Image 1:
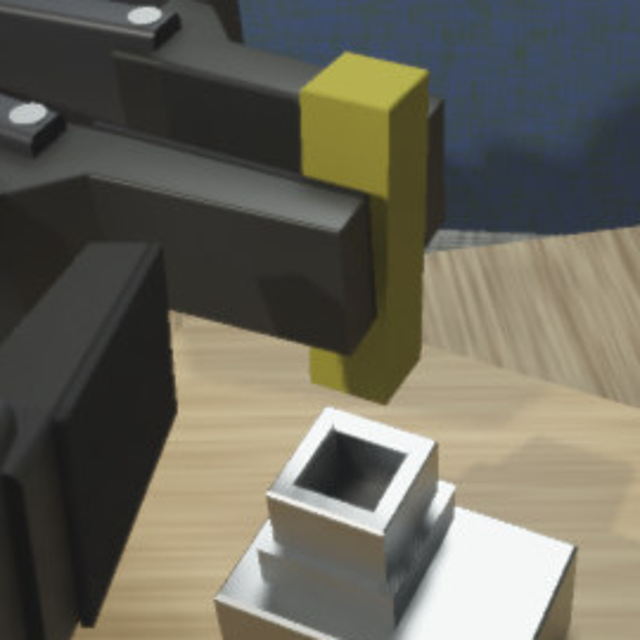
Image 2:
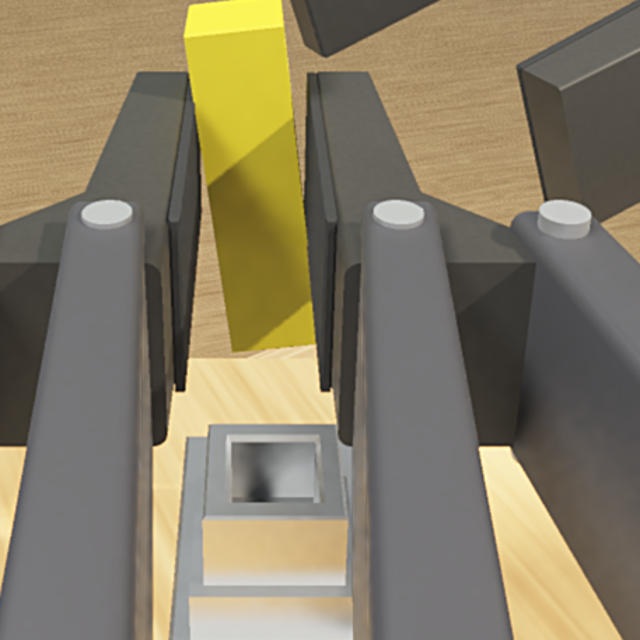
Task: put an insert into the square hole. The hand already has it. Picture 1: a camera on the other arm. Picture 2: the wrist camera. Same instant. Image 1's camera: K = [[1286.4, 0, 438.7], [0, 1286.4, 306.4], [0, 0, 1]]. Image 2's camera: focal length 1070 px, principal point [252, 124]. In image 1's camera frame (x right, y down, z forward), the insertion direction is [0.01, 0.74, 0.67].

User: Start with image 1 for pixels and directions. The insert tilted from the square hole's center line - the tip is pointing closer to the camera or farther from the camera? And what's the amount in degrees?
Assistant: Closer, 6°
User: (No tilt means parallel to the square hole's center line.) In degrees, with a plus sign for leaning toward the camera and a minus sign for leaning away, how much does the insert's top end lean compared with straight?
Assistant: -6°
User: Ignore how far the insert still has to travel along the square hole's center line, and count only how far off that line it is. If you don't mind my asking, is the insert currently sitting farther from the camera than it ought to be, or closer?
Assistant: closer
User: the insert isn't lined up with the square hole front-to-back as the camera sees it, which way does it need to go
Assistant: back, away from the camera
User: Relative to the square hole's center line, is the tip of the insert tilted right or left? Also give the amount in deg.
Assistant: Left, 3°
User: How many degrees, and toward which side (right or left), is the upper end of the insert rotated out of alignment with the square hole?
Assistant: 3° to the right
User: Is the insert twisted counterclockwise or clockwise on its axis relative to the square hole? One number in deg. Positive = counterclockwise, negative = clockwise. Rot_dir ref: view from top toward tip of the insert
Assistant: 0
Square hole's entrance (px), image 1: [353, 466]
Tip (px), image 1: [366, 371]
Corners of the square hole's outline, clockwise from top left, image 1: [335, 426], [407, 449], [371, 508], [297, 482]
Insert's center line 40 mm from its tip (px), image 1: [365, 120]
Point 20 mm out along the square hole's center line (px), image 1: [345, 375]
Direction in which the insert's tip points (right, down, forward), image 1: [-0.03, 0.81, 0.59]
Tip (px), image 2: [274, 324]
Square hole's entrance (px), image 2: [273, 467]
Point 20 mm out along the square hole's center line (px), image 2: [275, 352]
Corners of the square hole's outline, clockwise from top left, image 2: [231, 438], [315, 438], [320, 498], [229, 498]
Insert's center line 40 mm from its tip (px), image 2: [239, 56]
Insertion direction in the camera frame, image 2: [0.00, 0.92, 0.40]
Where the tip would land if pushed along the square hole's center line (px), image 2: [273, 450]
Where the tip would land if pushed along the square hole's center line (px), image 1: [373, 473]
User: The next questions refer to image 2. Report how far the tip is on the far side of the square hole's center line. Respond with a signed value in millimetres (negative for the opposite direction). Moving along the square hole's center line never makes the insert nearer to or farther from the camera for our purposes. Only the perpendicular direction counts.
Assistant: 3.6
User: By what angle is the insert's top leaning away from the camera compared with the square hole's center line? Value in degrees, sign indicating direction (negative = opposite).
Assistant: 0
